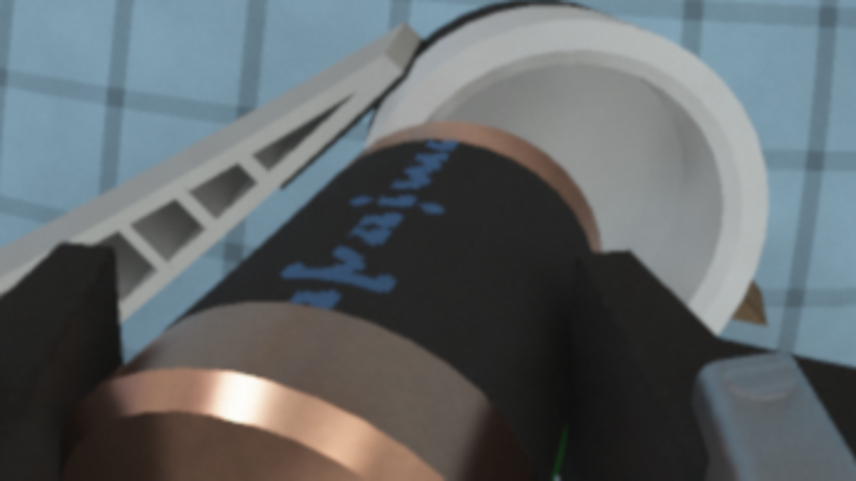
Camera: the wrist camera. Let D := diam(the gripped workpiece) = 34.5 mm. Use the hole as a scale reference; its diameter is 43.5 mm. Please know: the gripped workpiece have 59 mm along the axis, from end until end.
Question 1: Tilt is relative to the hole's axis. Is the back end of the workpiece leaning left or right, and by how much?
Left, 17°
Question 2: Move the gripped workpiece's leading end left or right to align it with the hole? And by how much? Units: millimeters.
Right, 13 mm
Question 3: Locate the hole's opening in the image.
(566, 232)
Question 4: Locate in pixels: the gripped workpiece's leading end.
(461, 249)
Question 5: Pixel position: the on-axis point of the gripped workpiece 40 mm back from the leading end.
(346, 441)
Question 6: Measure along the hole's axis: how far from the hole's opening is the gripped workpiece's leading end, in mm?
5 mm
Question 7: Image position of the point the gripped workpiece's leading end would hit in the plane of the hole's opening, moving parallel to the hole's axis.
(459, 236)
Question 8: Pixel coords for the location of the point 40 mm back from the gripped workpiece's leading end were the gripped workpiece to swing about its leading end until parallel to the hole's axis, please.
(486, 415)
